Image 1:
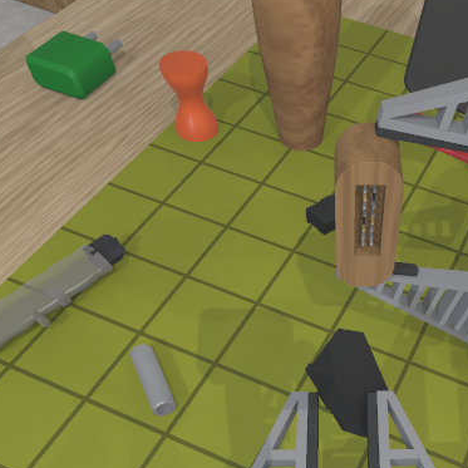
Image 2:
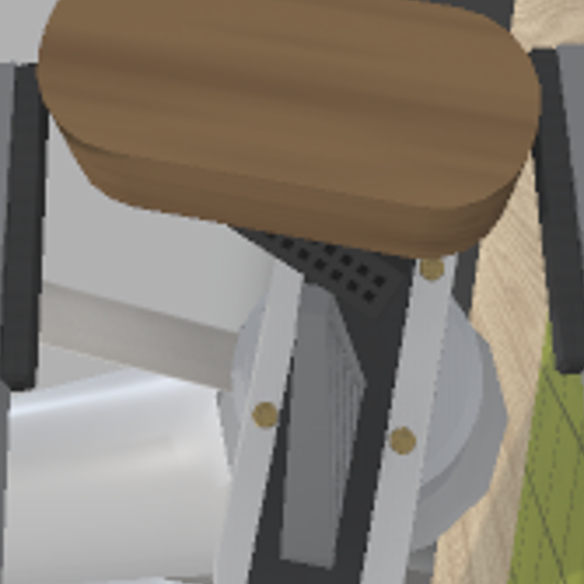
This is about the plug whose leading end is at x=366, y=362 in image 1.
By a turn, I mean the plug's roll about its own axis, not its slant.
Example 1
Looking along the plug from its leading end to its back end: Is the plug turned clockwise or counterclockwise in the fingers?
Clockwise
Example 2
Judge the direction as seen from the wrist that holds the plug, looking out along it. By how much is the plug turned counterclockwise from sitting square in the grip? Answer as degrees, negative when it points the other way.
24
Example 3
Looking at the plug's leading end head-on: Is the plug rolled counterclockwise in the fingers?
No
